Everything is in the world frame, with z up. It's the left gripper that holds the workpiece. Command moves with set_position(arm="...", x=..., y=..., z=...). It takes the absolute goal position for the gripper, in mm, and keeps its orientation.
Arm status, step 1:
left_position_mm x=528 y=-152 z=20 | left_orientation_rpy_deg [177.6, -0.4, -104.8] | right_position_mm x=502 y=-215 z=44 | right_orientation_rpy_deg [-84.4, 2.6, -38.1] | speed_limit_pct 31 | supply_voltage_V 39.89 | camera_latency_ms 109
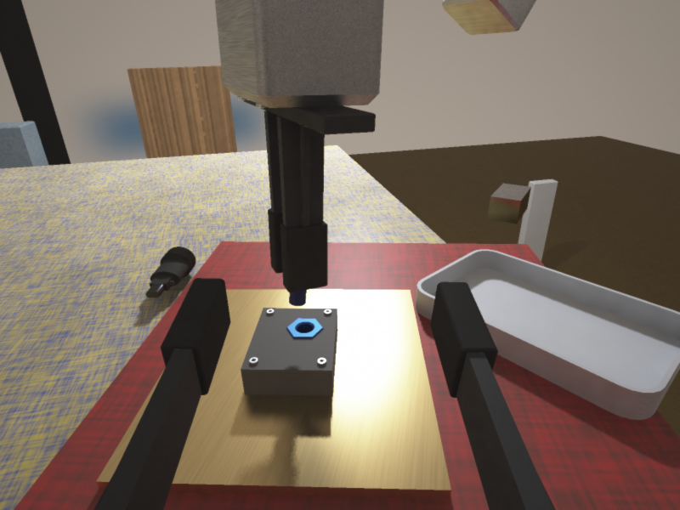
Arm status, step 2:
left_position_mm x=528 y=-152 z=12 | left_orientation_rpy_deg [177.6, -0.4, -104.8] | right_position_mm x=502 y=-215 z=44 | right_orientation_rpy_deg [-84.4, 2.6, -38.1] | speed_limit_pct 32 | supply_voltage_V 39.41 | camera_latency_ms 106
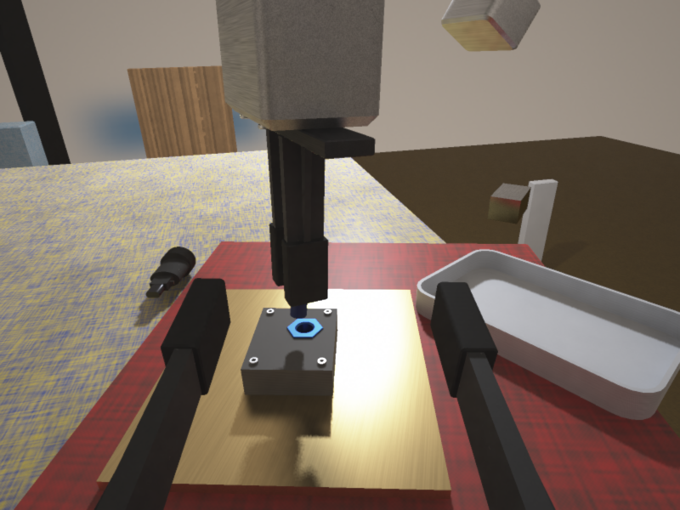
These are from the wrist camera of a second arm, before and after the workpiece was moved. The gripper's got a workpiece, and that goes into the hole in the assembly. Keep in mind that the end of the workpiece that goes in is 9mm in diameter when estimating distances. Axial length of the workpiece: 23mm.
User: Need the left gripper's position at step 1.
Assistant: x=528 y=-152 z=20
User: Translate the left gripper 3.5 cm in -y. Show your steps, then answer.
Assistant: Now at x=528 y=-152 z=12
Move by x=0 y=-35 z=0
x: 528 + 0 = 528
y: -152 - 35 = -187
z: 12 + 0 = 12
=> set_position(arm="left", x=528, y=-187, z=12)
